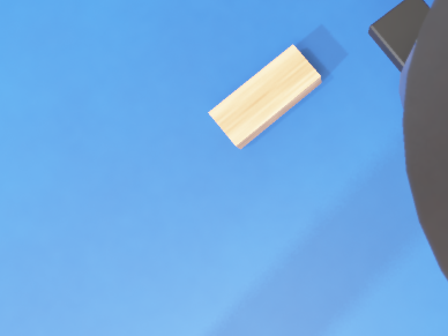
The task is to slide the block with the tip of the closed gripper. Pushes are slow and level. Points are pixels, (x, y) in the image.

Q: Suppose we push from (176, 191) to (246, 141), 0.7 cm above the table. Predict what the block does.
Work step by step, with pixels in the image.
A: In the image, it goes mostly right.
The center of mass is at (266, 97).
The push's line passes below the center of mass.
Pushing right, below the center of mass, turns it counterclockwise.
Answer: It slides, and turns counterclockwise by about 10° (seen from above).
